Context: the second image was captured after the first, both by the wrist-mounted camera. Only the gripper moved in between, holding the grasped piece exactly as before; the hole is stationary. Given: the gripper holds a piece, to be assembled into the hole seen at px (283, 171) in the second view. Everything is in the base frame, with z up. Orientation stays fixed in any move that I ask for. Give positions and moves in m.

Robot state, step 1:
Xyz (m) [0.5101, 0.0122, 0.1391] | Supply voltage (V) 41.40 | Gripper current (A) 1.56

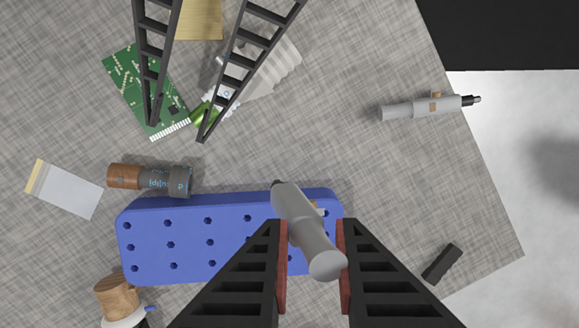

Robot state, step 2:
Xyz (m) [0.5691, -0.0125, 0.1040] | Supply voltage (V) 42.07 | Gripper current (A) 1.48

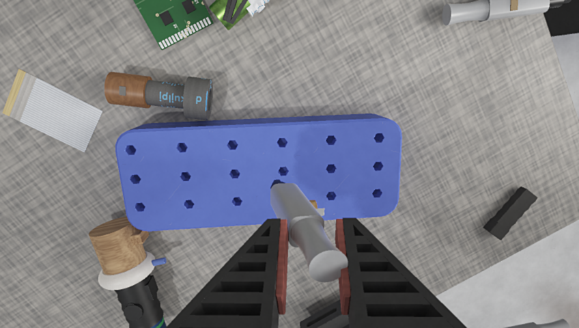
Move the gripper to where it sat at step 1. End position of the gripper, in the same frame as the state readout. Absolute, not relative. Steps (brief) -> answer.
Now at [0.5691, -0.0125, 0.1040]
Move by [-0.0590, 0.0247, 0.0351]
x: 0.5691 - 0.0590 = 0.5101
y: -0.0125 + 0.0247 = 0.0122
z: 0.1040 + 0.0351 = 0.1391
=> [0.5101, 0.0122, 0.1391]
